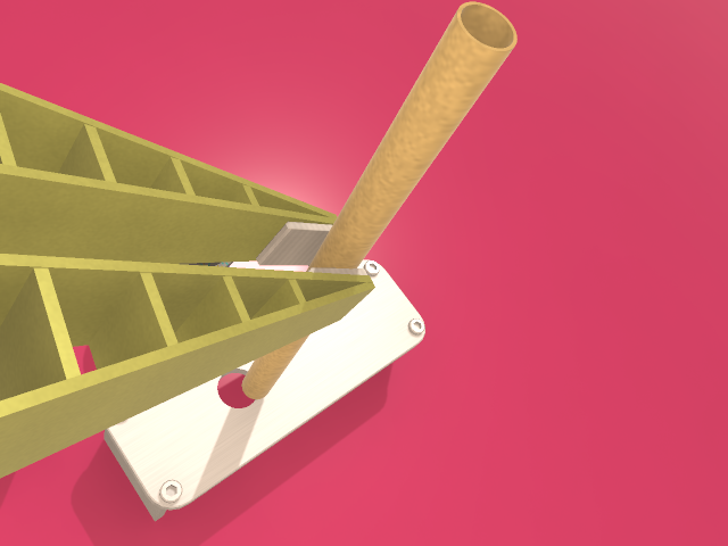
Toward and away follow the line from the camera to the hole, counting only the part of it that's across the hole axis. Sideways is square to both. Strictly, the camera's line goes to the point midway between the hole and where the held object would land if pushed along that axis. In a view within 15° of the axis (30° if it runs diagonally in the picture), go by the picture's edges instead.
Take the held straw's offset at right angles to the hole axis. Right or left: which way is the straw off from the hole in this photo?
It's off to the right.
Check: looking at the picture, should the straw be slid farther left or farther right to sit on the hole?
Farther left
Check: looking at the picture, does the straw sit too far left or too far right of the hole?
Too far right
